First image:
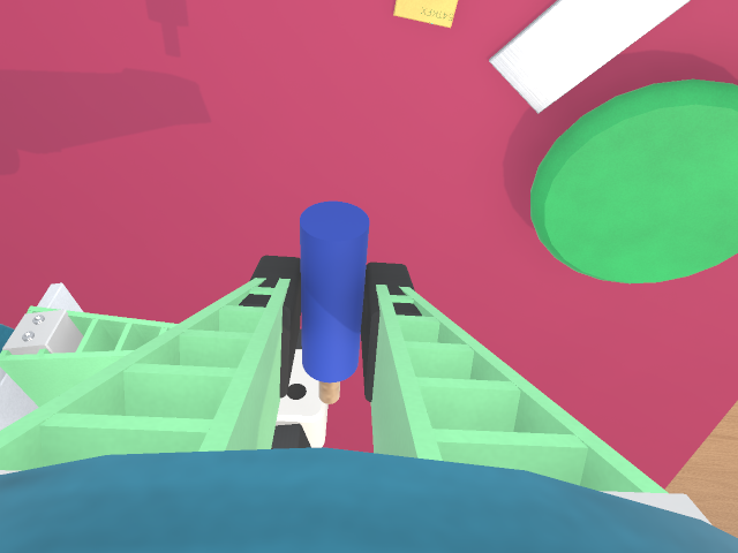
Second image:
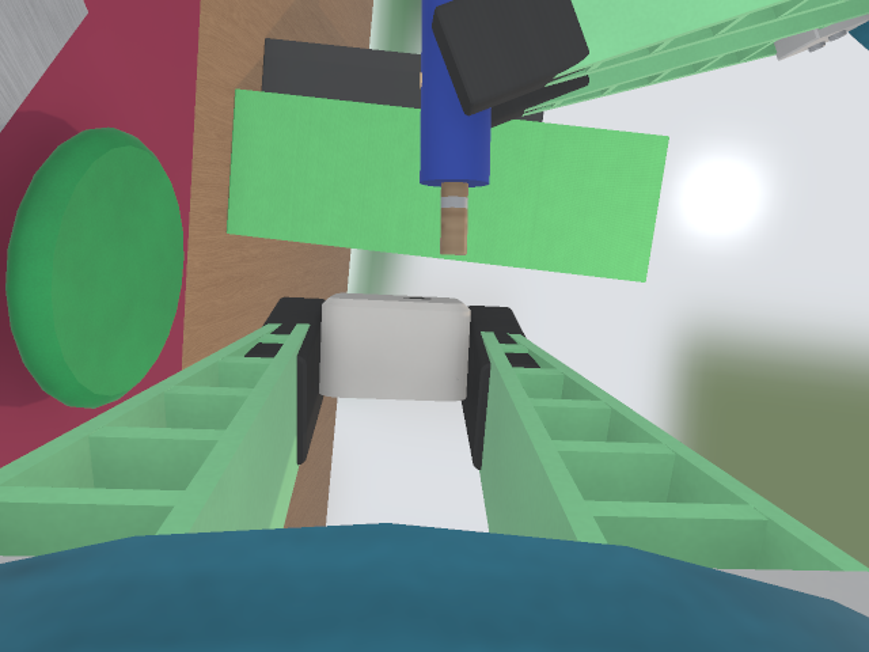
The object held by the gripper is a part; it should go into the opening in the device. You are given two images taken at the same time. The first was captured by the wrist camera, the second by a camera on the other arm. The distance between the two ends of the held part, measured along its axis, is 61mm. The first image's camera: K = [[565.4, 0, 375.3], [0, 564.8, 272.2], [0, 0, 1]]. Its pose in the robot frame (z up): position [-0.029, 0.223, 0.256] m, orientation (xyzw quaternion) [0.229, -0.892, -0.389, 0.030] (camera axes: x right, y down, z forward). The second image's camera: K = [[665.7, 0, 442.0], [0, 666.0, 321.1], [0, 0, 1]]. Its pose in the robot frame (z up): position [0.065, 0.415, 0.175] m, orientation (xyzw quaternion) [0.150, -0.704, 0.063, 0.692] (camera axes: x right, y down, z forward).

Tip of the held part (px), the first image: (329, 396)
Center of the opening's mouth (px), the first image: (296, 391)
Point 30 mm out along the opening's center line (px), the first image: (293, 324)
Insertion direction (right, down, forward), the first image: [-0.07, 0.74, 0.67]
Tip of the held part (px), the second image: (453, 254)
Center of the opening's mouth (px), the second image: (417, 298)
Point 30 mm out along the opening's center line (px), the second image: (424, 146)
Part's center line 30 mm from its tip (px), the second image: (455, 113)
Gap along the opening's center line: 9.2 mm
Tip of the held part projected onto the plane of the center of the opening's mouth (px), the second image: (451, 297)
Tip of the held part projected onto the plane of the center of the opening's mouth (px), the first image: (328, 414)

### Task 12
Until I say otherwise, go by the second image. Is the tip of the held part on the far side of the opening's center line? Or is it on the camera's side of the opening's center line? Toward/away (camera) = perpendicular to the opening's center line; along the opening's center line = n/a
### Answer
Far side

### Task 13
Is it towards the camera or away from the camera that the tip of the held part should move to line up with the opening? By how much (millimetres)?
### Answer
Towards, 10.8 mm

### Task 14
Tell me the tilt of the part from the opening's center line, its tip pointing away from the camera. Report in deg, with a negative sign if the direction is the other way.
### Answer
0

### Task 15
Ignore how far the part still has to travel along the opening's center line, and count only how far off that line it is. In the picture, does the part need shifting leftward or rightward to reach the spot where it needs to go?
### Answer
It needs shifting leftward.

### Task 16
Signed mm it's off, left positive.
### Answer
-7.1 mm
